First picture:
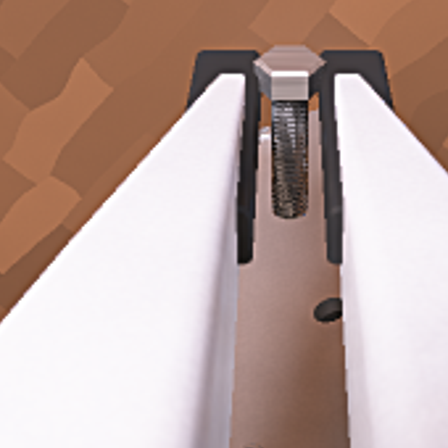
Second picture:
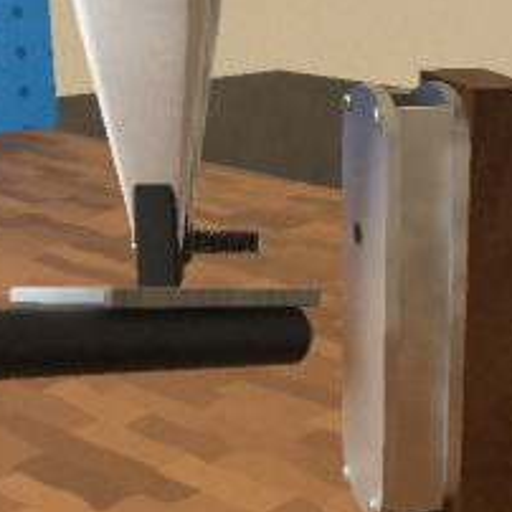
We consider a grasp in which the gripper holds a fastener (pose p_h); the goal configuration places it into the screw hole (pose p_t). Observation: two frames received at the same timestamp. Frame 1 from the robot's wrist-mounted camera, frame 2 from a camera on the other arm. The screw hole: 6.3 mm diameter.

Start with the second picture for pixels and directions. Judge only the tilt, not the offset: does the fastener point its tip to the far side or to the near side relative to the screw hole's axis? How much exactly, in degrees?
Near side, 17°
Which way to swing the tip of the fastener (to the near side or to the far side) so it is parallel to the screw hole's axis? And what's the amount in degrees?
Far side, 17°
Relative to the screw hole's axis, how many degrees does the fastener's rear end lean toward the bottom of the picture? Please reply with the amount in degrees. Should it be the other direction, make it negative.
-5
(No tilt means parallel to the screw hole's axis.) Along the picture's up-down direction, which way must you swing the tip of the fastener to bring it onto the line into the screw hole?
Upward
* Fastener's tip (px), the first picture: (289, 210)
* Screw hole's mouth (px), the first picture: (330, 309)
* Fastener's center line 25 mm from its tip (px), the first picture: (289, 77)
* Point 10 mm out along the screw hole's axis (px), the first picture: (313, 270)
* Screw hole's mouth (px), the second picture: (357, 233)
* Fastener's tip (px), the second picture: (260, 242)
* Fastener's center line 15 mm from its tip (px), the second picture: (194, 241)
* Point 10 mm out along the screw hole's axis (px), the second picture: (317, 237)
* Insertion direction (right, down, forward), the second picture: [0.91, -0.10, 0.40]
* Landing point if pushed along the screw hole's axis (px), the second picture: (357, 234)
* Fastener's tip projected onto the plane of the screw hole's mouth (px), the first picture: (330, 309)
